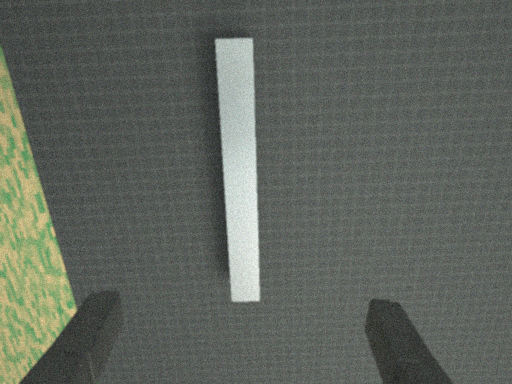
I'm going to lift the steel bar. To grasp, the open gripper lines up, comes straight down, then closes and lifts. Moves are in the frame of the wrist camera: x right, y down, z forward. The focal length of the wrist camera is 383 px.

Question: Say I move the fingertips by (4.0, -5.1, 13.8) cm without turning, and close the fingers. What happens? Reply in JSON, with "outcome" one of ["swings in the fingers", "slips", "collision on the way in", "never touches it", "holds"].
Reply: {"outcome": "collision on the way in"}
